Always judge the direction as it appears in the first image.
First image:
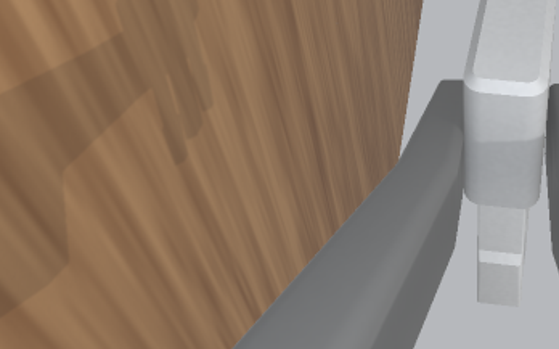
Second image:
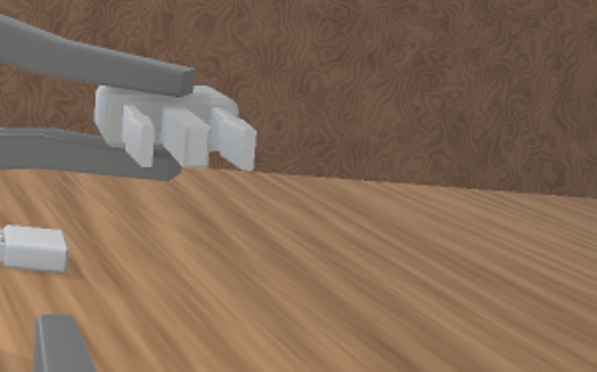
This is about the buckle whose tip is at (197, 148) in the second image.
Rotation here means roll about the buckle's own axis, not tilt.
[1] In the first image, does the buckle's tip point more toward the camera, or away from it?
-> Away

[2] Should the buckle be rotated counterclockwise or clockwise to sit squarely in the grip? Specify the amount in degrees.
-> 4° counterclockwise
